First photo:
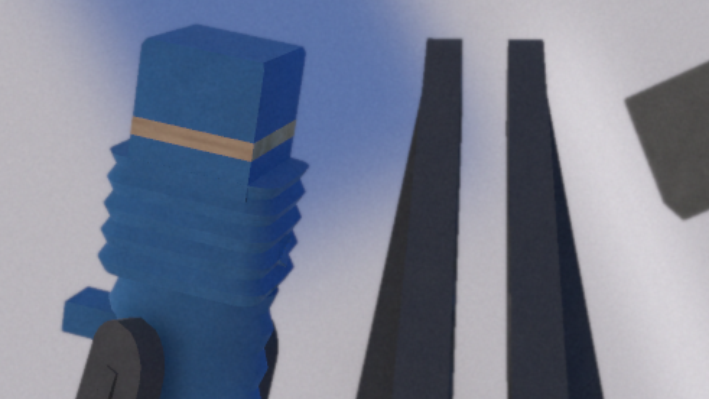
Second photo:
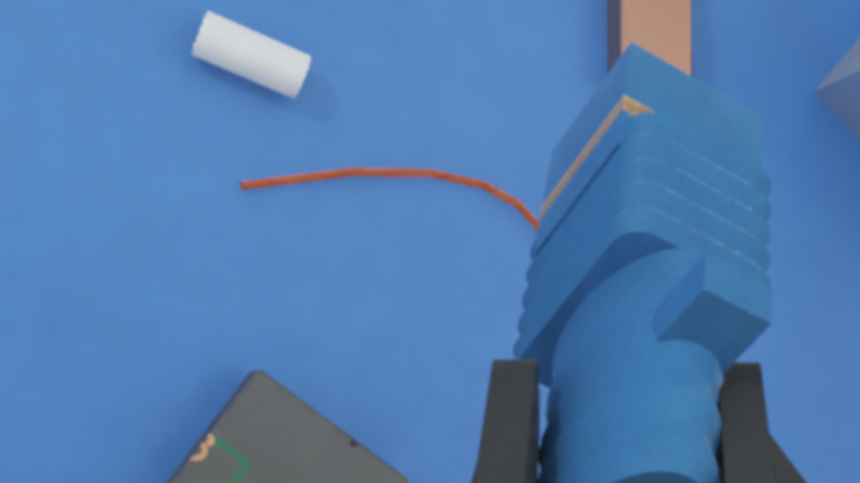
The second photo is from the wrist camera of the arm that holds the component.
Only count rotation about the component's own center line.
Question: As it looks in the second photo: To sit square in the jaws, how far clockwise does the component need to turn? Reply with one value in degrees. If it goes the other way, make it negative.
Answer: -31
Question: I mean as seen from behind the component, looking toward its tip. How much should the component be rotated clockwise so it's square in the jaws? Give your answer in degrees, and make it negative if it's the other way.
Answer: -31
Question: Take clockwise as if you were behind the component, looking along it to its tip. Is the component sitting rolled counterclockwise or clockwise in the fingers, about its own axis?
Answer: Clockwise
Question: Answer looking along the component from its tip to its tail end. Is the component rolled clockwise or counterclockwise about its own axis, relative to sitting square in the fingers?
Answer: Counterclockwise
